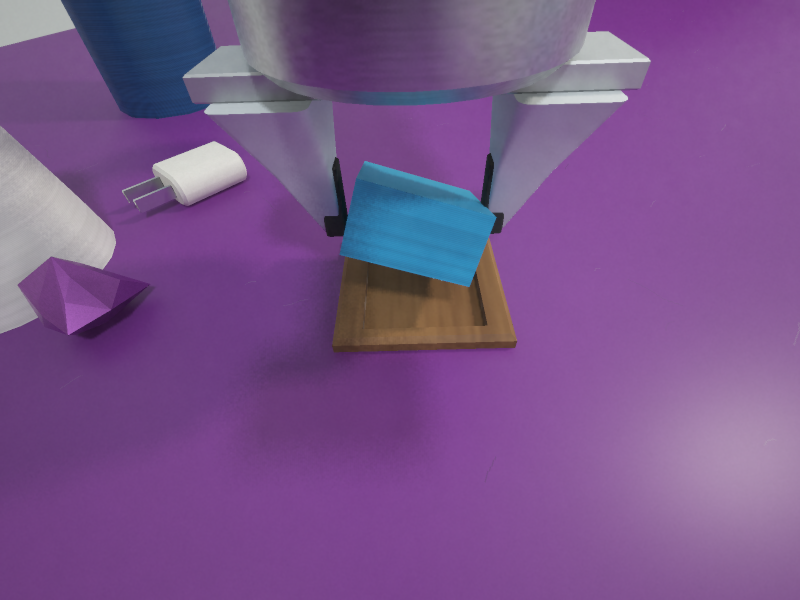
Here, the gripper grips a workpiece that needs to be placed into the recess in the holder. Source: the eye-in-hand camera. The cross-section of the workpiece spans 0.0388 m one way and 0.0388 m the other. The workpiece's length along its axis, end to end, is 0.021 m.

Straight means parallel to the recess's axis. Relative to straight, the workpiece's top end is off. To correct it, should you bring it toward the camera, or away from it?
toward

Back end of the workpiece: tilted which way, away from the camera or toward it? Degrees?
Away from the camera, 21°

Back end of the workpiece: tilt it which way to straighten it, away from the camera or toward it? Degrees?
Toward the camera, 21°

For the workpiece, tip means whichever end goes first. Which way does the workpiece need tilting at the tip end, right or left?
Right

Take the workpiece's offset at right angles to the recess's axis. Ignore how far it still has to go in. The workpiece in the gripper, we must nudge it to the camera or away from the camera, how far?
To the camera, 2.5 mm.

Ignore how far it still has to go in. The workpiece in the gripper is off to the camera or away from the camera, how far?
Away from the camera, 2.5 mm.

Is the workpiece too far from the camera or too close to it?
Too far from the camera, by 2.5 mm.

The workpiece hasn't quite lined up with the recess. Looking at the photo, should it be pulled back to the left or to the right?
It should be pulled back to the right.

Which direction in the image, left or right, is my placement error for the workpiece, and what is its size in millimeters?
Left, 6.1 mm

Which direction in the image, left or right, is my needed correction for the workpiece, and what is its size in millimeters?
Right, 6.1 mm
